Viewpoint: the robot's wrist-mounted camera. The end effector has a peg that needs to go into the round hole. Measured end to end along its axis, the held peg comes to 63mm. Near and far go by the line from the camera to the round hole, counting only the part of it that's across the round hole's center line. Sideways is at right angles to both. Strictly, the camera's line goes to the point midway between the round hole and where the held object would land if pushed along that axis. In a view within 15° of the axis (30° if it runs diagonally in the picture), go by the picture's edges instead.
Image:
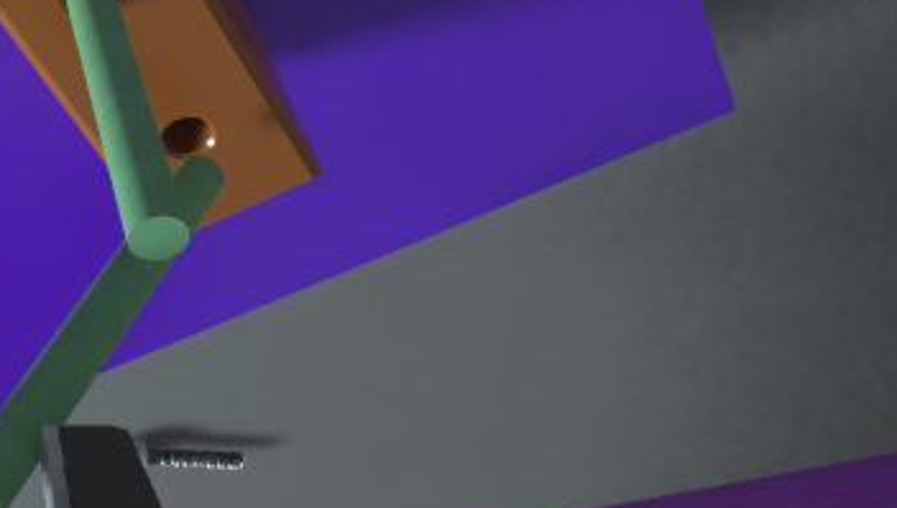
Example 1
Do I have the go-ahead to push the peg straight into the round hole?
No. Swing the peg's tail end 28.3° right and 19.9° to the far side, pivoting on its leading end. Then push it straight in.
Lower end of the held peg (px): (202, 174)
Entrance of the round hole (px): (187, 138)
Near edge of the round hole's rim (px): (182, 121)
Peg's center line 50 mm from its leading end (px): (5, 455)
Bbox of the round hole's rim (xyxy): [163, 119, 212, 156]
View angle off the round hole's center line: 42.9°
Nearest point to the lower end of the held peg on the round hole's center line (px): (200, 174)
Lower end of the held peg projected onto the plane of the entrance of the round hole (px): (189, 138)
